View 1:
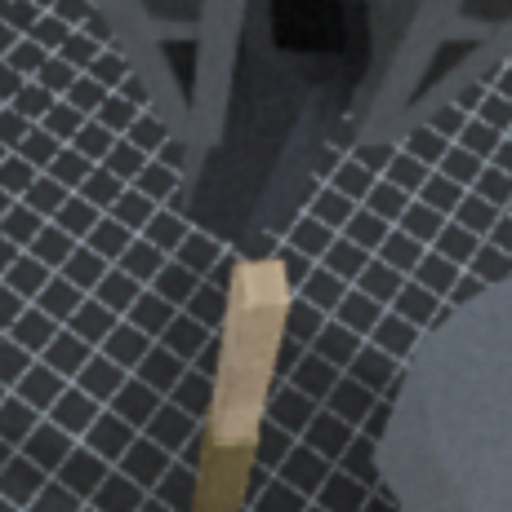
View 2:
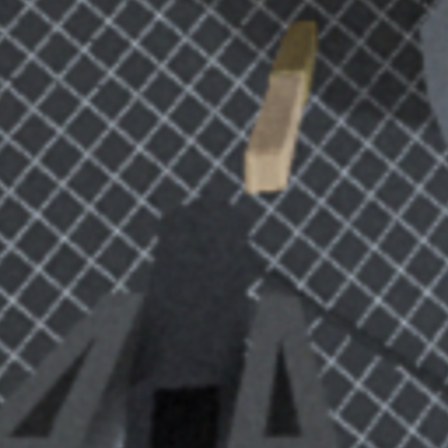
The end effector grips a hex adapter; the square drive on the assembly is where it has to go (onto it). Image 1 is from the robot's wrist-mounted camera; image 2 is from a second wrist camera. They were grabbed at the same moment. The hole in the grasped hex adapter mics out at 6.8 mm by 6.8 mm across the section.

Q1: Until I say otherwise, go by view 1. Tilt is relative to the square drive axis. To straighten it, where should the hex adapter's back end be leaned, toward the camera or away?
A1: It should be leaned away from the camera.

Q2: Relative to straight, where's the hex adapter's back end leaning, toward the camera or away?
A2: It's leaning toward the camera.

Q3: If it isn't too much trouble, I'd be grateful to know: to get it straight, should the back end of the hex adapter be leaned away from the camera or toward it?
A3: Away

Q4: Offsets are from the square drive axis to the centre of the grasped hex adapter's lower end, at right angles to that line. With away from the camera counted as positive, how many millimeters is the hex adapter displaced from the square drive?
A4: -2 mm

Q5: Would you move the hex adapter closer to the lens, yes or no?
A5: No

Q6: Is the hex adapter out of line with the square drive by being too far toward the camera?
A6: Yes

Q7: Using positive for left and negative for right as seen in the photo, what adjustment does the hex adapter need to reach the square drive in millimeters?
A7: -5 mm

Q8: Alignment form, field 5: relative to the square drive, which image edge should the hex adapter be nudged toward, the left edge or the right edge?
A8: Right edge

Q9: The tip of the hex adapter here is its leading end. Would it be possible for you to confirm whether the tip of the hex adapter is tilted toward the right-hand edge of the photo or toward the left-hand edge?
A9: It is tilted toward the left-hand edge.

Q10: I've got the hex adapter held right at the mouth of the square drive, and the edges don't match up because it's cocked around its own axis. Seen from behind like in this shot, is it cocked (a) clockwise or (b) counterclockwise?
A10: a

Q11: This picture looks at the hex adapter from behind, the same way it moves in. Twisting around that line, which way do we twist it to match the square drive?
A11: Counterclockwise.

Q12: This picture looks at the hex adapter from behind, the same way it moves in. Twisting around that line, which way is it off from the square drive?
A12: Clockwise.
